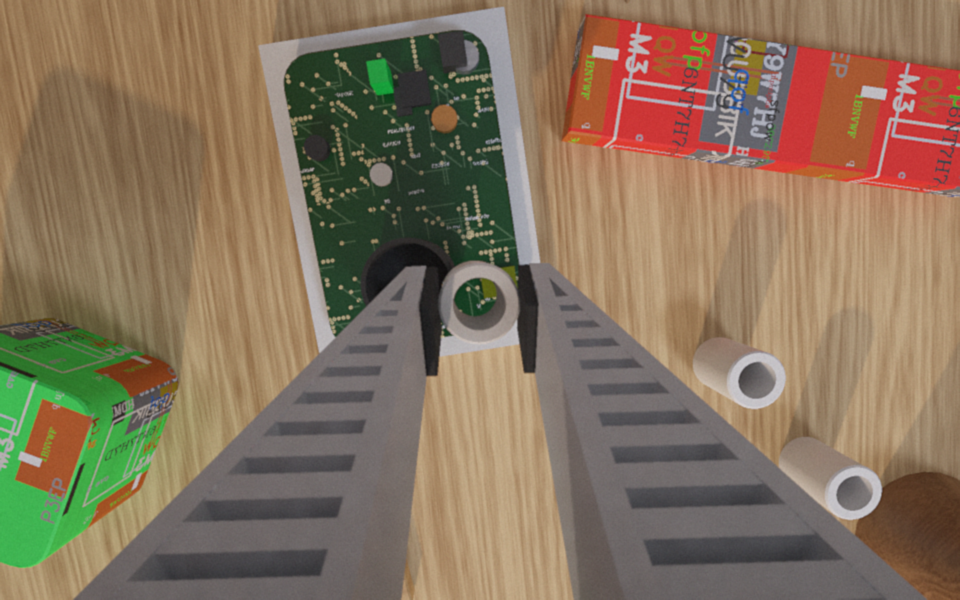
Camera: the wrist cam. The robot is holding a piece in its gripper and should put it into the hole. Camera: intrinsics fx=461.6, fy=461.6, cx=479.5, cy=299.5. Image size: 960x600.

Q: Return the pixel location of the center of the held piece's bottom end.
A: (474, 294)
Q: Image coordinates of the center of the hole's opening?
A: (408, 285)
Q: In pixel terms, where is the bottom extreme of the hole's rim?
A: (408, 327)
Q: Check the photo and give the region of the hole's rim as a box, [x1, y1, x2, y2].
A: [365, 242, 450, 327]
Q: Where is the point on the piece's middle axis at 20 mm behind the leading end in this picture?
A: (479, 303)
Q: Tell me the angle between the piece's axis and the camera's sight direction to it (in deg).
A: 6°
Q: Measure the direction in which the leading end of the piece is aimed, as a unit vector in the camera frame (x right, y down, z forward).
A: [-0.06, -0.10, 0.99]
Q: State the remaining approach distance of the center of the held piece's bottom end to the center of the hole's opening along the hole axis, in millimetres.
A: Unclear from nearly end-on: roughly 0 to 6 mm. A look from the side would help.
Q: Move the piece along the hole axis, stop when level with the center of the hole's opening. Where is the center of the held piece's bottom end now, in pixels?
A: (474, 293)
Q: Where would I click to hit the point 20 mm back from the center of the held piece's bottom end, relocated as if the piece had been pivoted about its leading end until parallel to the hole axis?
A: (475, 304)
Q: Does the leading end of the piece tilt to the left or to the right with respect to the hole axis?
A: left
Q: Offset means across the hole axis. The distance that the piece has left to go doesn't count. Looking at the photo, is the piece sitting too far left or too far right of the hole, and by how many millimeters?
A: Too far right, 16.8 mm
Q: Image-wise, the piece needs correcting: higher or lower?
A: Higher
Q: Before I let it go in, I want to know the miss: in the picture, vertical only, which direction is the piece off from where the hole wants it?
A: Down
